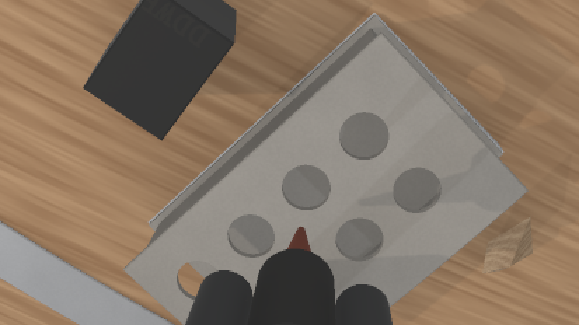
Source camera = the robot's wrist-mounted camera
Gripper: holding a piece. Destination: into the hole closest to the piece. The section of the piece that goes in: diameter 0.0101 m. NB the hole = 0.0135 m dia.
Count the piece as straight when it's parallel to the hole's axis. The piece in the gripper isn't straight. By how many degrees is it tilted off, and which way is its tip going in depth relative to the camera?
4°, tip away from the camera
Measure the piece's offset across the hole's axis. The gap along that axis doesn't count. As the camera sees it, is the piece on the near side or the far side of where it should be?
the far side
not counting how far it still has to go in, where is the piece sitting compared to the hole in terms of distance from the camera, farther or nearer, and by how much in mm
farther, 5.6 mm
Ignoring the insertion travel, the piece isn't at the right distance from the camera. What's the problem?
It's too far from the camera.
